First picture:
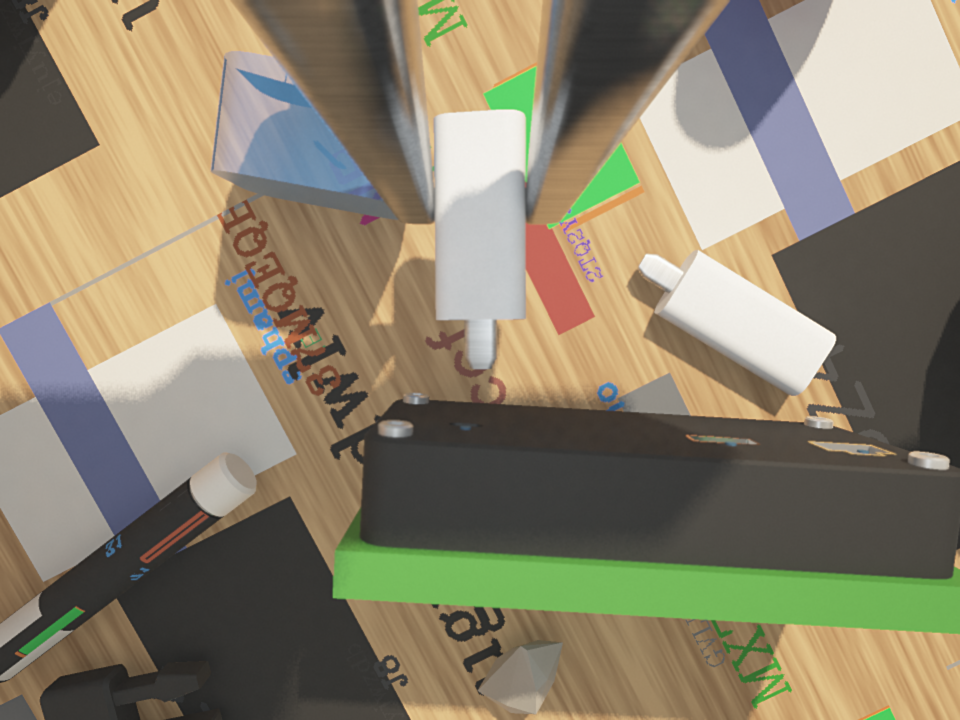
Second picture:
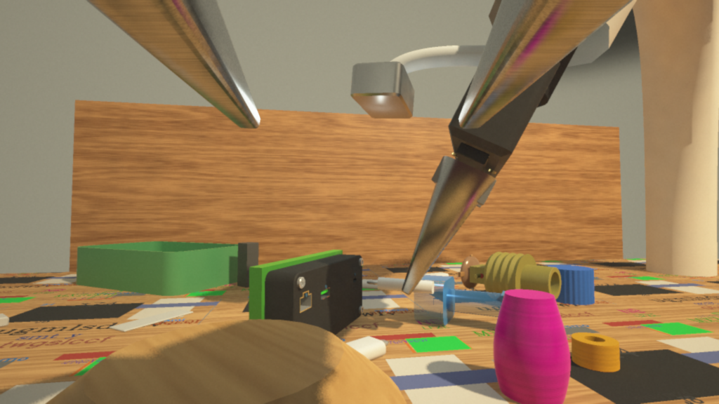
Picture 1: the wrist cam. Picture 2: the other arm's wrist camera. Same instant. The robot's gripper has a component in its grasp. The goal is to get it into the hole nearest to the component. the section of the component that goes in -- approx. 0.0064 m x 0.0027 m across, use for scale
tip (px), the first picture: (481, 368)
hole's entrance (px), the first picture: (466, 424)
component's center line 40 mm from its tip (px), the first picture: (479, 161)
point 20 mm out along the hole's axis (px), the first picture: (472, 323)
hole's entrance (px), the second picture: (354, 280)
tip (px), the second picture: (367, 282)
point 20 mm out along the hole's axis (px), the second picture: (379, 281)
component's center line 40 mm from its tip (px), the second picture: (421, 286)
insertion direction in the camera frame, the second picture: [-0.94, 0.01, 0.35]
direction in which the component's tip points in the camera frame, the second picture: [-0.96, -0.01, 0.29]
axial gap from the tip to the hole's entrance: 11 mm
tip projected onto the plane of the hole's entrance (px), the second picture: (353, 281)
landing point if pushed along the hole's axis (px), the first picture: (477, 425)

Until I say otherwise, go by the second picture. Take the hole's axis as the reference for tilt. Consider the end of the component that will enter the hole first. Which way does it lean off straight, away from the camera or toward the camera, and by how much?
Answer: Toward the camera, 4.1°

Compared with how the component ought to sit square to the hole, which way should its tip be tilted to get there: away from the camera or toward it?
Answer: Away from the camera

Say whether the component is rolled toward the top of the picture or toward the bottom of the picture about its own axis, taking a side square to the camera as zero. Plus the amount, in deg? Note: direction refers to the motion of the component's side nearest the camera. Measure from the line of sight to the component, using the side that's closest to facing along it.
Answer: Hard to tell from this view: probably between 34.0° up and 19.0° down. I'd look again from closer, or from another side.

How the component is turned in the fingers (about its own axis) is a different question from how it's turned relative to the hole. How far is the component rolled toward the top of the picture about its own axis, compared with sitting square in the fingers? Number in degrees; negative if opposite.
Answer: 9.8

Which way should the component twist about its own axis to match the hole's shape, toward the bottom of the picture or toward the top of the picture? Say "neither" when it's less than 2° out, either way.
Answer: down

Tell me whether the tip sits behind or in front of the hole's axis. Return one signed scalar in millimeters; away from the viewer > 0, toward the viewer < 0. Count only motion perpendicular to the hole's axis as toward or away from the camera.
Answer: -2

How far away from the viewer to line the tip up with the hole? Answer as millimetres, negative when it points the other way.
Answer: 2

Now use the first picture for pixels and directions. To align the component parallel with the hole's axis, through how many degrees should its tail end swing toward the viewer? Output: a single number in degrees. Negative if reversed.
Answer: 1.4
